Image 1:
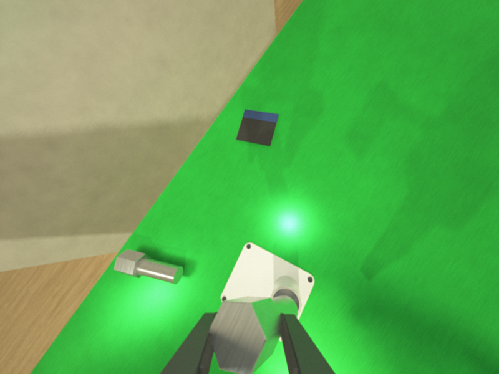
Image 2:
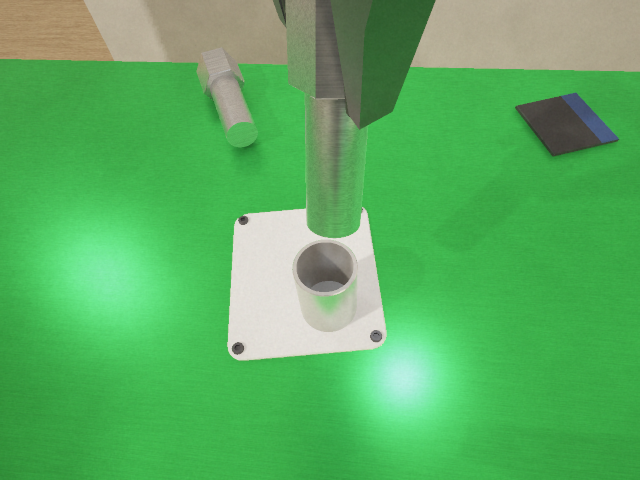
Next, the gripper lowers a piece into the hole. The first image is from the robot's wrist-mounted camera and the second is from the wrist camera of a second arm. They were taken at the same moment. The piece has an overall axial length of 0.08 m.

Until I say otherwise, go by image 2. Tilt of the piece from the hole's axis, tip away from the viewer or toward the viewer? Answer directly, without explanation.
toward
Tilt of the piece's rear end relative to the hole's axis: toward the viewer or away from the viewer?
away
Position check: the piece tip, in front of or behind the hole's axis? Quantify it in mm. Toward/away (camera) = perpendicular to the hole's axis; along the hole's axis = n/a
behind, 2.3 mm
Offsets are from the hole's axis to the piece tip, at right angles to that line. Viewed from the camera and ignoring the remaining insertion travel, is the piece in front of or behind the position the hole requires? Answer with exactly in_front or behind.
behind
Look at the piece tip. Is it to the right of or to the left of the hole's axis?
right
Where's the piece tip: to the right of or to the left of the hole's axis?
right
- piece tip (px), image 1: (284, 310)
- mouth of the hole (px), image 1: (285, 303)
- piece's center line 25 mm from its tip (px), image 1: (274, 315)
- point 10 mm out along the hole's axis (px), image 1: (285, 307)
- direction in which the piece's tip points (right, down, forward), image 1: [0.43, 0.37, 0.82]
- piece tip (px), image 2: (333, 221)
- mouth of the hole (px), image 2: (324, 266)
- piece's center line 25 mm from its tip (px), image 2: (335, 162)
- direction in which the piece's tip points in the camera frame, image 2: [-0.01, 0.80, 0.60]
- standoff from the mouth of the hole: 28.9 mm
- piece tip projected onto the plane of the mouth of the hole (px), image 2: (335, 260)
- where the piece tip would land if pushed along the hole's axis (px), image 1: (285, 296)
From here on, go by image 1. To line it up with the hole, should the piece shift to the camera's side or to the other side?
the other side
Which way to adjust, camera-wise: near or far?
Far.
